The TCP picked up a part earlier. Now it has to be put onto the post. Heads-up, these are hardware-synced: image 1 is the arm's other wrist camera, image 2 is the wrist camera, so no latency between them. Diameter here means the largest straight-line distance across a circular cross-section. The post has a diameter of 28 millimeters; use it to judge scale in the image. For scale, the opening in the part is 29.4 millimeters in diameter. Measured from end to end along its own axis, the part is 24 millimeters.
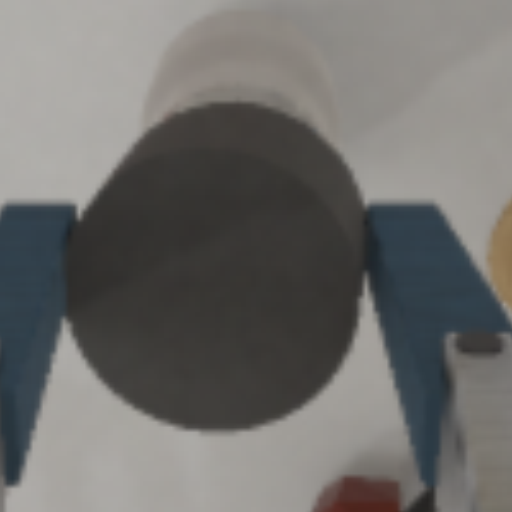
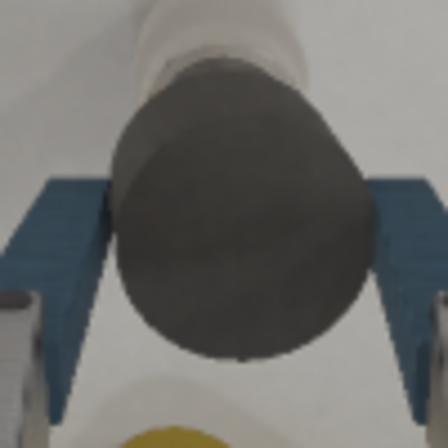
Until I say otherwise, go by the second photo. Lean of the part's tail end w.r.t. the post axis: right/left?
right

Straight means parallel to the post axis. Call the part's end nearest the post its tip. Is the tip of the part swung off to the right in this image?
No.

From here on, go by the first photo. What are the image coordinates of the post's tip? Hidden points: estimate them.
(238, 177)

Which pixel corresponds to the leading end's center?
(234, 231)

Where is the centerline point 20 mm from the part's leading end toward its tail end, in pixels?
(214, 283)

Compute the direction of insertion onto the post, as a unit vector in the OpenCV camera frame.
[0.03, -0.28, 0.96]

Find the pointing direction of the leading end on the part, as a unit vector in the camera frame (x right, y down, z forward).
[0.12, -0.27, 0.95]

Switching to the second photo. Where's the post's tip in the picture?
(222, 124)

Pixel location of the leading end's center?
(225, 182)

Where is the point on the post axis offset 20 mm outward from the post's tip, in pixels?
(224, 160)

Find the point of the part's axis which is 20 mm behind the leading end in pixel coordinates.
(243, 231)

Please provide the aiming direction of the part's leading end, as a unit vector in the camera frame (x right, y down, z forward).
[-0.12, -0.31, 0.94]

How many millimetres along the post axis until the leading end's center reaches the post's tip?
Unclear from this far: roughly 24 to 45 mm. A closer look would help.

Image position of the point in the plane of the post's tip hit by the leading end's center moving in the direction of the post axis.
(222, 128)

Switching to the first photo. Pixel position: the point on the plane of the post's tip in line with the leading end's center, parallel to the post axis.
(237, 172)
